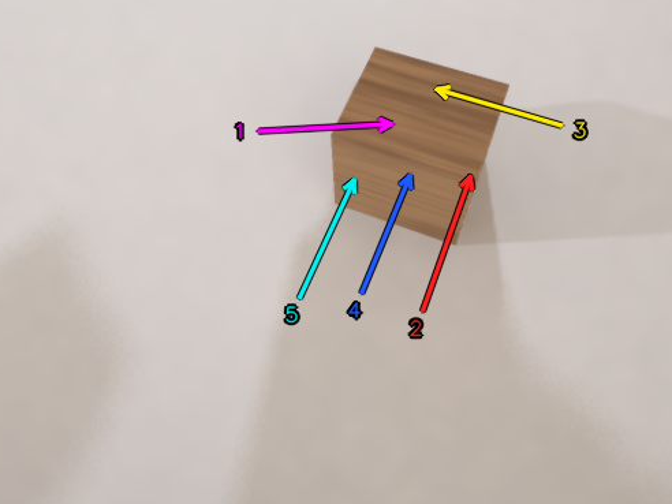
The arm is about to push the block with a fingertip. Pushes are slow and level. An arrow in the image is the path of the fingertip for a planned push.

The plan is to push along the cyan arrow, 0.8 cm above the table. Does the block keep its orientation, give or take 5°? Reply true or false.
false
